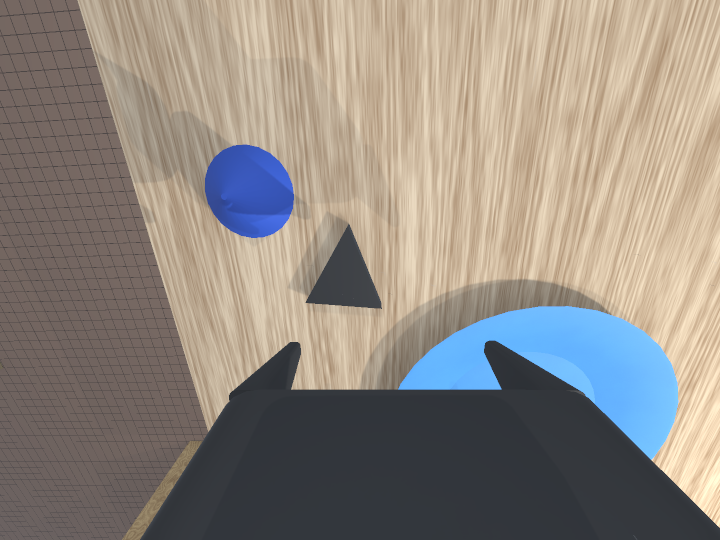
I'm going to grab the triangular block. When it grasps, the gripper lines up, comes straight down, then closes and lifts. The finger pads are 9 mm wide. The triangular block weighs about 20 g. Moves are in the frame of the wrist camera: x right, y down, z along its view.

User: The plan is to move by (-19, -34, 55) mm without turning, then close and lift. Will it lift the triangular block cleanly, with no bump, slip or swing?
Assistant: No

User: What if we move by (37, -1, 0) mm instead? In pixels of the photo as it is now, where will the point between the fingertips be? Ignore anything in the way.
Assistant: (463, 346)

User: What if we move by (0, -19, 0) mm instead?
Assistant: (391, 310)

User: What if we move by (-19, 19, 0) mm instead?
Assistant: (355, 384)

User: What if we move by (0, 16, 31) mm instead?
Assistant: (385, 359)
